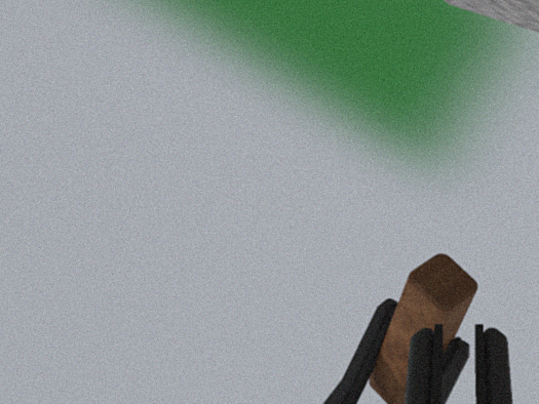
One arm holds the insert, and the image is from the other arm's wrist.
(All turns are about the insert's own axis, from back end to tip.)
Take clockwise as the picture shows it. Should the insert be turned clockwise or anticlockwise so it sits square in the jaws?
Anticlockwise

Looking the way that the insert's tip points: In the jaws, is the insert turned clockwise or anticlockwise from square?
Anticlockwise

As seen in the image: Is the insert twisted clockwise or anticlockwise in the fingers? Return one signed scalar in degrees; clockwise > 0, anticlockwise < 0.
12.0
